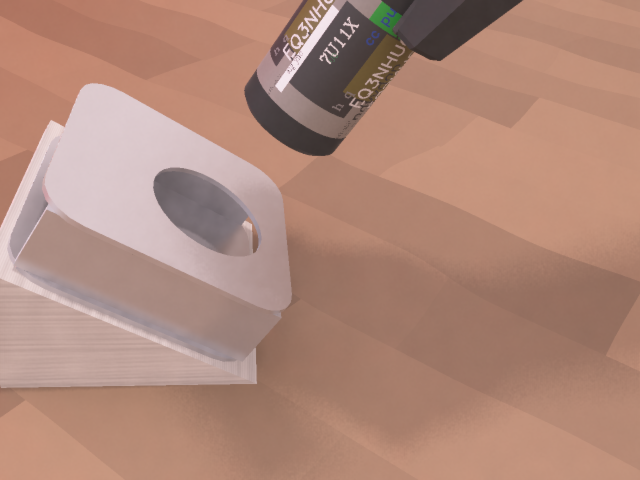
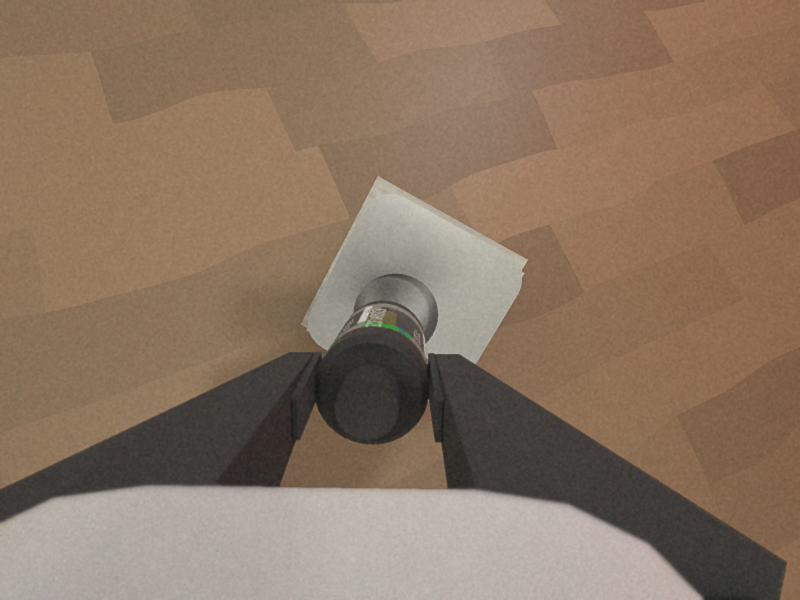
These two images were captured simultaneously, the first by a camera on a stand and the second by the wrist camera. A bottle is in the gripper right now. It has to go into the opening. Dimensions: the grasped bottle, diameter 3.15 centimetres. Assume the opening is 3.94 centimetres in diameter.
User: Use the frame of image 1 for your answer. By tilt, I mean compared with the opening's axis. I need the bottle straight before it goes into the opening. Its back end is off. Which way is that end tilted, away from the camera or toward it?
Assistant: Toward the camera.

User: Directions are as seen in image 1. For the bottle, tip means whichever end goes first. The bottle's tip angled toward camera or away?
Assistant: away
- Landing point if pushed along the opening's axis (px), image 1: [214, 220]
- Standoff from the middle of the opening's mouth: 41 mm
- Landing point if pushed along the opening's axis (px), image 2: [386, 315]

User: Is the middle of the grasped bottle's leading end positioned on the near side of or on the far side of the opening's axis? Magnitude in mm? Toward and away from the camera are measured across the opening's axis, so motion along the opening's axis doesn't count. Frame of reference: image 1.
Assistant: Near side, 3 mm

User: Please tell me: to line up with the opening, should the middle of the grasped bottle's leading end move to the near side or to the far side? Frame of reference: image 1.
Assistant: Far side
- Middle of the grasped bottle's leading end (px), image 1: [287, 122]
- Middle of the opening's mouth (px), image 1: [209, 210]
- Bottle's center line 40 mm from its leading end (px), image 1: [371, 8]
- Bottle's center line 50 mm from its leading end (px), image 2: [373, 383]
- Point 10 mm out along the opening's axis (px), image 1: [226, 188]

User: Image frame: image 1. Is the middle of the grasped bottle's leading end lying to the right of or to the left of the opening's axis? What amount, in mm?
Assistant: Right, 3 mm

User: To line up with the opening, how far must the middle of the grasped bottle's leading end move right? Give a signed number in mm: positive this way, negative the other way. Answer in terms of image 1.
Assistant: -3
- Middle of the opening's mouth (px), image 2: [395, 315]
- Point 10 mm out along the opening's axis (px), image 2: [395, 320]
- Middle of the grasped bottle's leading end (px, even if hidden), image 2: [383, 340]
